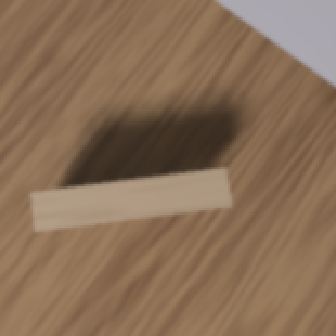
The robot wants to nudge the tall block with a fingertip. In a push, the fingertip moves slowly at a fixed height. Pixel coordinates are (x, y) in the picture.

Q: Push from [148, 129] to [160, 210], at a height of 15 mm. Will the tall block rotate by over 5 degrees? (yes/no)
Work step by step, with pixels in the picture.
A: In the picture, it goes mostly down.
The center of mass is at [123, 203]. Projected to the push's height, it's at [119, 206].
The push's line passes right of the center of mass.
Pushing down, right of the center of mass, turns it clockwise.
Answer: yes
